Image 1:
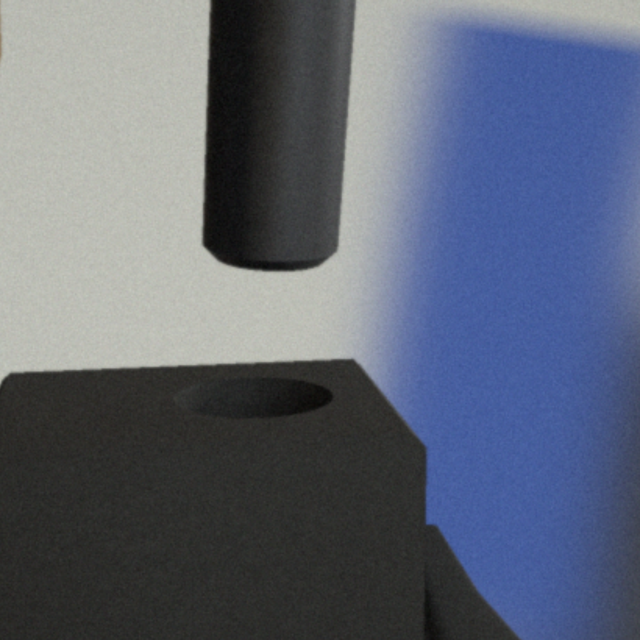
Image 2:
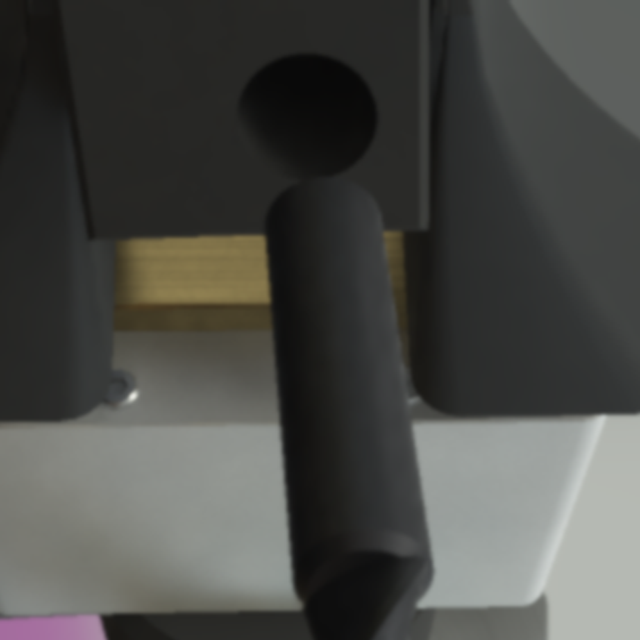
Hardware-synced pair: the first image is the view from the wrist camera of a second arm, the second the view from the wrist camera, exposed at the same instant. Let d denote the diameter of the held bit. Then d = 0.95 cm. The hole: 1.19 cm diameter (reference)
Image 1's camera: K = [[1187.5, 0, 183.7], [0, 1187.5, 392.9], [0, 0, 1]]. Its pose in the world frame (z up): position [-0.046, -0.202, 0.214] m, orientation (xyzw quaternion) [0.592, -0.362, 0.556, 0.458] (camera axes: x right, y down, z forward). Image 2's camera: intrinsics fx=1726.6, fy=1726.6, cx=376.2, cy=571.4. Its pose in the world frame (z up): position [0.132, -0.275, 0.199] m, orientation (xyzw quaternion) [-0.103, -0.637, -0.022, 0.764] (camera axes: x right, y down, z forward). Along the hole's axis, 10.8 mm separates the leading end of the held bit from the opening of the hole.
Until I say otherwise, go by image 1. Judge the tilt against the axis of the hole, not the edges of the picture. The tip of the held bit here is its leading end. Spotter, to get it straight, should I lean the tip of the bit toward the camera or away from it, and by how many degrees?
Toward the camera, 5°
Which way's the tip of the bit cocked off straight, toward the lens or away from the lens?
Away
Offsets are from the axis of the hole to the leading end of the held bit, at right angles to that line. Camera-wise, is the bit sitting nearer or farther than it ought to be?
nearer
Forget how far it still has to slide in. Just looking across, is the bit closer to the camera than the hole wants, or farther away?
closer
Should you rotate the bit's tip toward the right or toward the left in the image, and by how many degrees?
Toward the right, 4°
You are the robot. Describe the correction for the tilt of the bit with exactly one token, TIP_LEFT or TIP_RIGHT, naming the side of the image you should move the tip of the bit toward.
TIP_RIGHT
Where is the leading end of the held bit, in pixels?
(269, 258)
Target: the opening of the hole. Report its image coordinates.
(253, 396)
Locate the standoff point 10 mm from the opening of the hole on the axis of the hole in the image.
(250, 264)
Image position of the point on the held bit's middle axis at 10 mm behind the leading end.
(276, 113)
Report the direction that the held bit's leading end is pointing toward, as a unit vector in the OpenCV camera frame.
[-0.03, 0.94, 0.34]
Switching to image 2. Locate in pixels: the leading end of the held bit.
(322, 218)
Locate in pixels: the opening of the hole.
(307, 118)
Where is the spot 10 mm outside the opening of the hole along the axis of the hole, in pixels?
(308, 180)
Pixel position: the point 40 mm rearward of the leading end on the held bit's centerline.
(365, 592)
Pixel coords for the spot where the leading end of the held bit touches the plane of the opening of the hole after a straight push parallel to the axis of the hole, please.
(320, 150)
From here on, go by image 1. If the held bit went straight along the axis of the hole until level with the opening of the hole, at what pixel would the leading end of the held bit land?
(271, 406)
